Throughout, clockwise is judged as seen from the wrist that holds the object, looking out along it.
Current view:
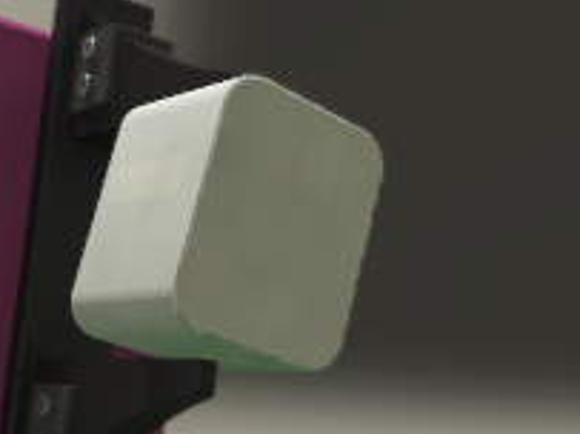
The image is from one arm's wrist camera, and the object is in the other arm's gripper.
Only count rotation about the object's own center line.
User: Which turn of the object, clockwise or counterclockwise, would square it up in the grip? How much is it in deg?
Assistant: 9° clockwise
